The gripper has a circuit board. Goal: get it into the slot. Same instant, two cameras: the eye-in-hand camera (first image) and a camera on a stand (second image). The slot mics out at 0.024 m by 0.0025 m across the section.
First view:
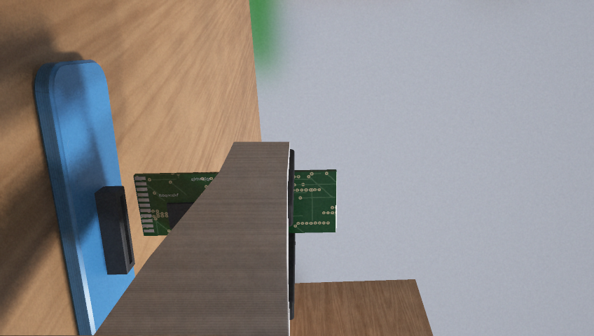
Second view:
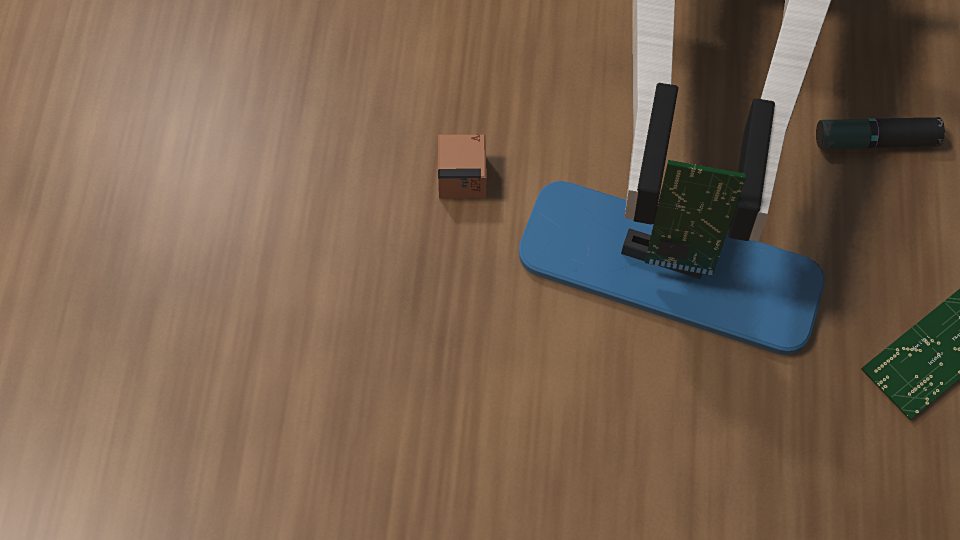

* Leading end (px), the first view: [139, 205]
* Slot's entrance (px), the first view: [126, 229]
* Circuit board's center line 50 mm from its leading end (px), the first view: [285, 202]
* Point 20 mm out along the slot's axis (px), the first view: [186, 227]
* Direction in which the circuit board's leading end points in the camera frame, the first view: [-1.00, 0.02, 0.01]
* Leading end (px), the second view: [679, 267]
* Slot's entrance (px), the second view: [666, 249]
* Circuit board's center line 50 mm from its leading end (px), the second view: [698, 196]
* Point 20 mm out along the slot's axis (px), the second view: [674, 222]
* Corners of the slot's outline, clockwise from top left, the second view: [633, 235], [701, 256], [698, 262], [631, 241]
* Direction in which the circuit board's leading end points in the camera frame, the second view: [0.01, 0.43, 0.90]
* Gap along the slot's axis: 2.8 mm
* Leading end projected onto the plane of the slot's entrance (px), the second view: [677, 271]
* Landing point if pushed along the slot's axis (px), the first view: [131, 205]

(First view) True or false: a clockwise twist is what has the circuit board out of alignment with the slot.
False

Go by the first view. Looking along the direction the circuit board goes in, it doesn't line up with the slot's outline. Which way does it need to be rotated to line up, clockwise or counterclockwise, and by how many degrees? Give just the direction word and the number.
clockwise 8

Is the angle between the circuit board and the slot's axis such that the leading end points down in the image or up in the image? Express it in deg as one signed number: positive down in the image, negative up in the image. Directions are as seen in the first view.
-1

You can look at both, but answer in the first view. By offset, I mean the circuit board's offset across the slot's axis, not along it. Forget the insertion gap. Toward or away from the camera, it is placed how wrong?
Too far away from the camera

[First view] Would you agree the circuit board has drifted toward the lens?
No
